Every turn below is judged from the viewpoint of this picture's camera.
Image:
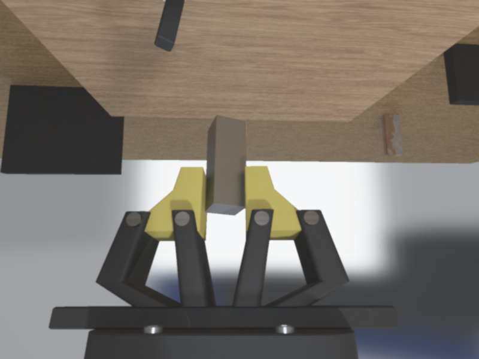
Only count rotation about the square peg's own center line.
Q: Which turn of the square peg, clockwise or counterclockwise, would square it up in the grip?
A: Counterclockwise

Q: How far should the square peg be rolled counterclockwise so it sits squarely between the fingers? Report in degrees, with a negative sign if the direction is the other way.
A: 23
